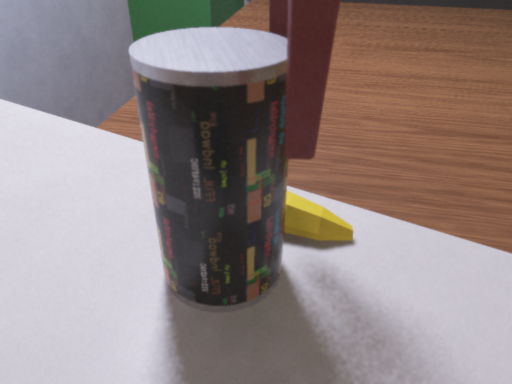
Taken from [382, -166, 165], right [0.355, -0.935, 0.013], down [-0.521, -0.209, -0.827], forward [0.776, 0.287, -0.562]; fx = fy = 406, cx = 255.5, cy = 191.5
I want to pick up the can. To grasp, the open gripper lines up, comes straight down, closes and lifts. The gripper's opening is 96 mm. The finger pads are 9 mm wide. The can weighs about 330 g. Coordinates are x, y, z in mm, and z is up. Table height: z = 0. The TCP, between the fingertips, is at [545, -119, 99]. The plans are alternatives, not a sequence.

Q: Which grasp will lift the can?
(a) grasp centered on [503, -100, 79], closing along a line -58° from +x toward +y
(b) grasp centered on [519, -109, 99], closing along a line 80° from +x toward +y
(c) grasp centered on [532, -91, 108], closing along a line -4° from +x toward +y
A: (c)

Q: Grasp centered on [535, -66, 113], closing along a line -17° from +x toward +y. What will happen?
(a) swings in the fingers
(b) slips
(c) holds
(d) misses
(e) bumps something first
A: b

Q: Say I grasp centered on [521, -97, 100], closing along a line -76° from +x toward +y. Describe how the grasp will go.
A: It's held firmly, and lifts cleanly.

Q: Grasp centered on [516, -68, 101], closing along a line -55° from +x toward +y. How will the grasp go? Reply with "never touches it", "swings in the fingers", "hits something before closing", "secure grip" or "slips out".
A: hits something before closing

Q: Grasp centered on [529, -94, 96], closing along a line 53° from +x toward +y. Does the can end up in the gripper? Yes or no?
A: Yes

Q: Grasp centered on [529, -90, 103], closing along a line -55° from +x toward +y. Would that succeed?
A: Yes

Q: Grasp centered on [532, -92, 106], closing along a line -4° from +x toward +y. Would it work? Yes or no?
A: Yes

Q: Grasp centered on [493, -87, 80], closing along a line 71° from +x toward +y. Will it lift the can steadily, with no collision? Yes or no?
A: No

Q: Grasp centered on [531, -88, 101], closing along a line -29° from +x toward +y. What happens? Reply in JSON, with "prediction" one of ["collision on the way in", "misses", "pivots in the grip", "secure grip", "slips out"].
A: {"prediction": "secure grip"}
